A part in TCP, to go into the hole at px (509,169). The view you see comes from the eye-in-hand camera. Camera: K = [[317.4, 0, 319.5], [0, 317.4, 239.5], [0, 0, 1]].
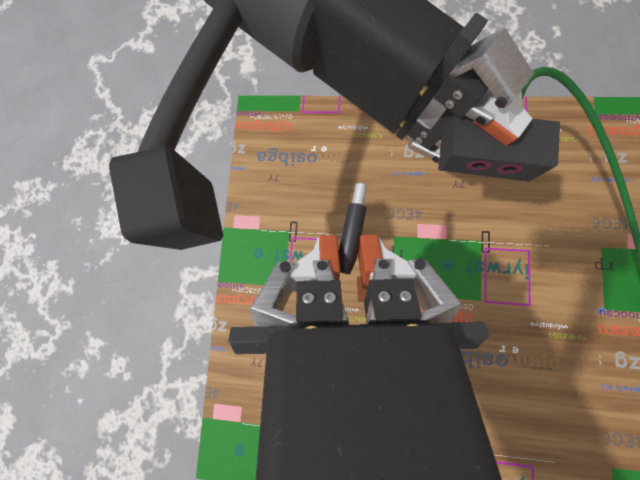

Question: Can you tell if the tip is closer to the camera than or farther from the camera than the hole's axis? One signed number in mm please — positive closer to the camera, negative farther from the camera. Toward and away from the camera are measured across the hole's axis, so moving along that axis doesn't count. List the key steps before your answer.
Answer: Tip at (361, 183), hole at (509, 169)
Gap along the axis ≈ 21.9 mm
Pushed straight in, it lands at (368, 140)
Its miss has a component of 27.5 px closer to the camera
Scale that way ≈ 0.89 px/mm
Offset = 27.5 / 0.89 = 30.9 mm
Final answer: 30.9

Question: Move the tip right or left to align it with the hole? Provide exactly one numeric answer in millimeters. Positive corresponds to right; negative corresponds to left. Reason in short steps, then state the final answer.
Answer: Tip at (361, 183), hole at (509, 169)
Gap along the axis ≈ 21.9 mm
Pushed straight in, it lands at (368, 140)
Its miss has a component of 144.5 px left
Scale that way ≈ 2.17 px/mm
Offset = 144.5 / 2.17 = 66.6 mm
Final answer: 66.6
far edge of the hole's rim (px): (508, 171)
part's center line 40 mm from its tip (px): (345, 267)
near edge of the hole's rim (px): (511, 166)
